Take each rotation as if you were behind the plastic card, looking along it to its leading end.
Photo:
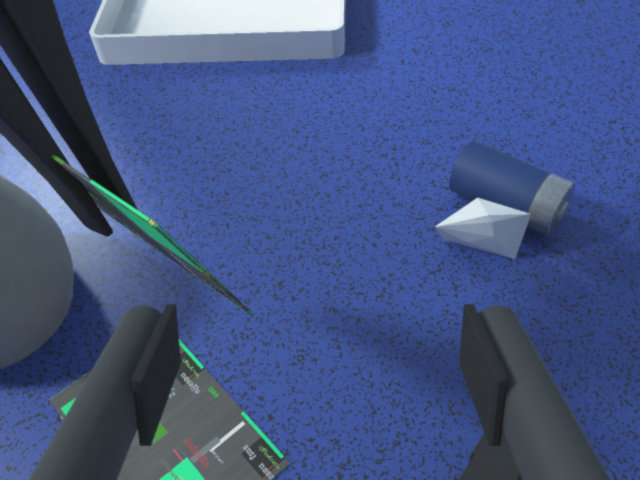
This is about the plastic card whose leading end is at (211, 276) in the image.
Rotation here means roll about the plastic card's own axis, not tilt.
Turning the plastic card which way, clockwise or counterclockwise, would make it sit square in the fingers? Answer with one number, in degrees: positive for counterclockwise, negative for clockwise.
17
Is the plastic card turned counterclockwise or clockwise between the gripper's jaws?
clockwise
